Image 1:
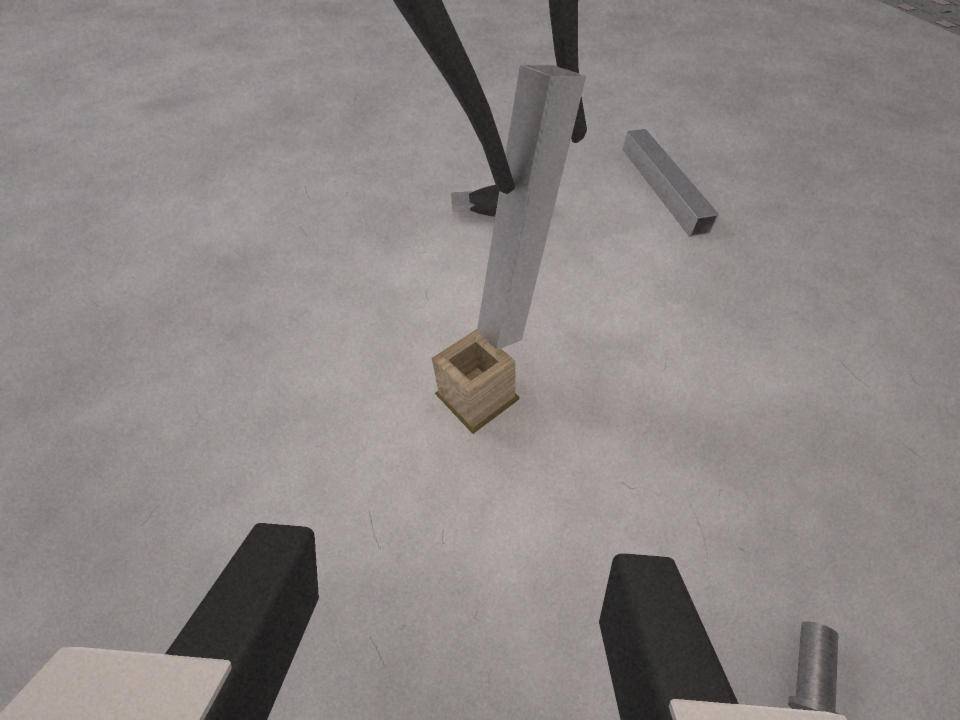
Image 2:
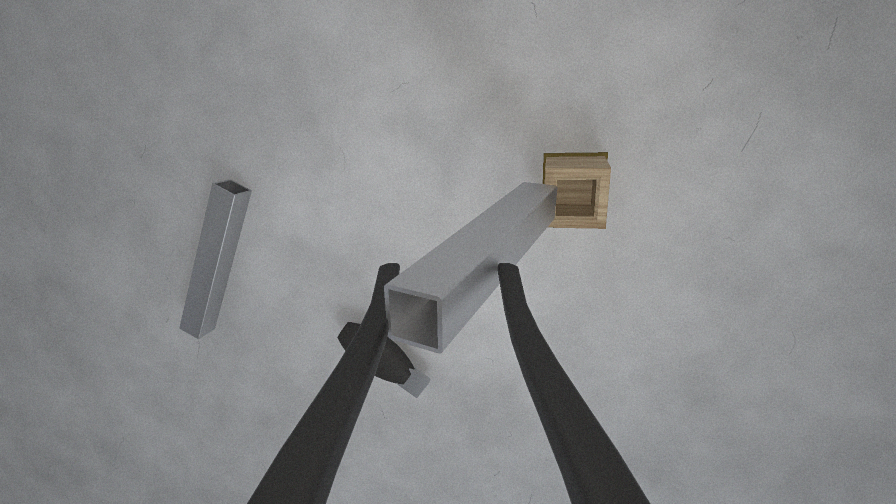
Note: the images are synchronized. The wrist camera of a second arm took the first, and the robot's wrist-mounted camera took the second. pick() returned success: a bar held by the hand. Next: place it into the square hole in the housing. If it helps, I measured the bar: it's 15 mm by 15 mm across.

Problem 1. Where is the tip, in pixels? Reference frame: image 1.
(499, 335)
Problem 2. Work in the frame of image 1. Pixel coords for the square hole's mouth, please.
(473, 358)
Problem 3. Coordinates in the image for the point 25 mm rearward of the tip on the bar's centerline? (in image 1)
(509, 287)
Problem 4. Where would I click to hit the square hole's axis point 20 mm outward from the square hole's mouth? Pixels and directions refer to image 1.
(470, 326)
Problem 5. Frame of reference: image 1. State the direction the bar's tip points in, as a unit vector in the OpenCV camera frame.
[-0.13, 0.75, 0.65]
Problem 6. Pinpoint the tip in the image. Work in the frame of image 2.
(538, 201)
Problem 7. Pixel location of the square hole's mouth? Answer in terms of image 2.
(575, 199)
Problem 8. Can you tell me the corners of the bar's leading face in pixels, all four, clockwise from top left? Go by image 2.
(522, 181), (557, 185), (554, 220), (519, 215)
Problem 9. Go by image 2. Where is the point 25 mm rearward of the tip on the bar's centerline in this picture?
(519, 218)
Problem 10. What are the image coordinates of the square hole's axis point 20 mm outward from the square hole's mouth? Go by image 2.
(577, 213)
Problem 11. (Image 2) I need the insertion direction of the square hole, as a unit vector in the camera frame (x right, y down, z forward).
[0.22, -0.38, 0.90]
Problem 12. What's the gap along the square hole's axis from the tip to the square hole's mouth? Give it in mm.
3.9 mm
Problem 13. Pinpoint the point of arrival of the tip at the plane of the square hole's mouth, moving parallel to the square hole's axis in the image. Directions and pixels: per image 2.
(538, 198)
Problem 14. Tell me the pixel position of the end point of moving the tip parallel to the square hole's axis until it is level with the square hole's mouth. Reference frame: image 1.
(499, 341)
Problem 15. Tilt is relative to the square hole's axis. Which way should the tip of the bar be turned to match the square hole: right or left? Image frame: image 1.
Right
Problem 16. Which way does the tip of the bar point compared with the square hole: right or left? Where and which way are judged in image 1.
Left
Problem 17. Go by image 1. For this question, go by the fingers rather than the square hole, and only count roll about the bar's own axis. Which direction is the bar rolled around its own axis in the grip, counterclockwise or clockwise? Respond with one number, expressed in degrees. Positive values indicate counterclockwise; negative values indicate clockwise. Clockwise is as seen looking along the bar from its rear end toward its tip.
1
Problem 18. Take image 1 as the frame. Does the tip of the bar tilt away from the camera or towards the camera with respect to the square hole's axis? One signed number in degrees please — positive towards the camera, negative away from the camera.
9
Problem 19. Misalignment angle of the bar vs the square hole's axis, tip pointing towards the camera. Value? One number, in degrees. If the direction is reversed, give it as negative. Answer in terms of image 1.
9
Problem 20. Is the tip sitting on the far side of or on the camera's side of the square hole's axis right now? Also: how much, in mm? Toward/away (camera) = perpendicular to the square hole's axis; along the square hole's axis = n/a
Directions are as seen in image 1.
9.4 mm to the far side
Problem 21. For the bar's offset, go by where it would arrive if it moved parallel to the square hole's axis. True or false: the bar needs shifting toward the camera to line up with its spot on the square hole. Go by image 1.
True
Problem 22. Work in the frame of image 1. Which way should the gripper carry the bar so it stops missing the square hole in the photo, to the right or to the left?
It should carry it to the left.
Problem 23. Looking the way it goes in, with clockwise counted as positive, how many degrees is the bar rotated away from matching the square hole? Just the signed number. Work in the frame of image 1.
+3
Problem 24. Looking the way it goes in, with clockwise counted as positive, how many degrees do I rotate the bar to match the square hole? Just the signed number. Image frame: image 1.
-3
